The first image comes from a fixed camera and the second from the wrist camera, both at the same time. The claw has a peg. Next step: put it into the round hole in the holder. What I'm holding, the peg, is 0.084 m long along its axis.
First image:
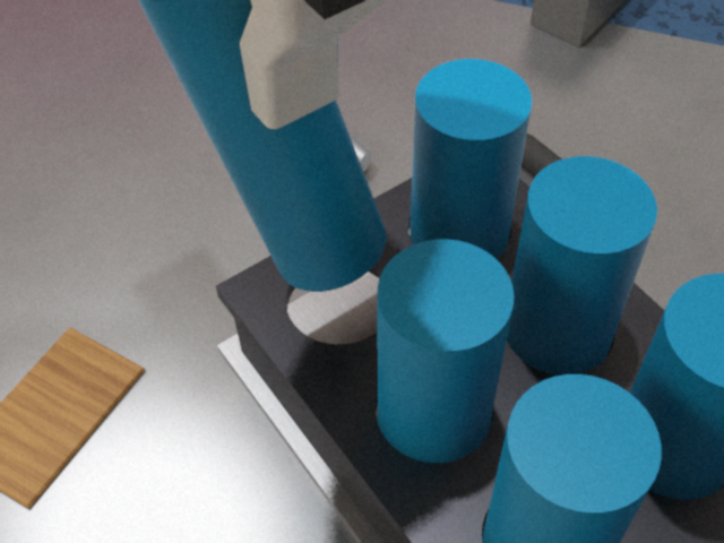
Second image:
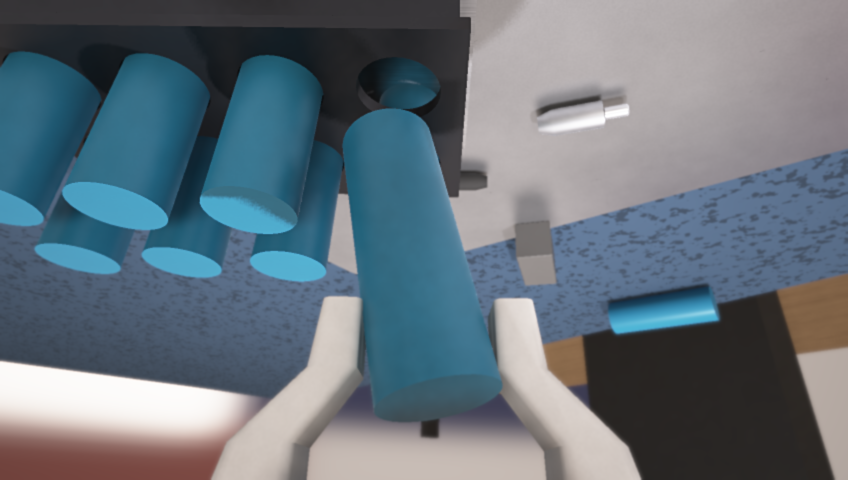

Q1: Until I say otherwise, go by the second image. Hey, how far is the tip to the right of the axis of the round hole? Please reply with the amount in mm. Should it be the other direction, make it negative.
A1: -1.8
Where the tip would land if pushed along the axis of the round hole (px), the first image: (335, 306)
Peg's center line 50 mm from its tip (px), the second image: (413, 272)
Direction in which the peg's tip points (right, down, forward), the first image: [0.28, 0.65, 0.71]
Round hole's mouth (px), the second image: (398, 91)
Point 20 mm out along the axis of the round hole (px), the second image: (394, 135)
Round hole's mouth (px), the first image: (340, 298)
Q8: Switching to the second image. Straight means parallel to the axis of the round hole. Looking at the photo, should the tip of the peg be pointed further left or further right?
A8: It should be pointed further right.
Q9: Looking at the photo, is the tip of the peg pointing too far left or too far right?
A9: It's pointing too far left.
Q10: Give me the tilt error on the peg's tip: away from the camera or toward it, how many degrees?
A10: Away from the camera, 11.0°
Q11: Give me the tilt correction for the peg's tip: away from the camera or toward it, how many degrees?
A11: Toward the camera, 11.0°
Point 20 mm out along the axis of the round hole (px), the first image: (337, 254)
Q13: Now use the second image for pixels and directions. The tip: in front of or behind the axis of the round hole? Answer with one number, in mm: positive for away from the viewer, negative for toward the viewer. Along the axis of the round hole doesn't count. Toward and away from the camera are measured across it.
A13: -2.4
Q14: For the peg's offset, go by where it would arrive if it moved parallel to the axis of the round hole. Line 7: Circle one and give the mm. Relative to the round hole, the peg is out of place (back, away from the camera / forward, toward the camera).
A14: Forward, toward the camera, 2.4 mm
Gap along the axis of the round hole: 26.5 mm
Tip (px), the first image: (331, 247)
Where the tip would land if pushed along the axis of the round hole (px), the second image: (393, 85)
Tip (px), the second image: (387, 145)
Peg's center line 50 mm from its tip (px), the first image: (263, 95)
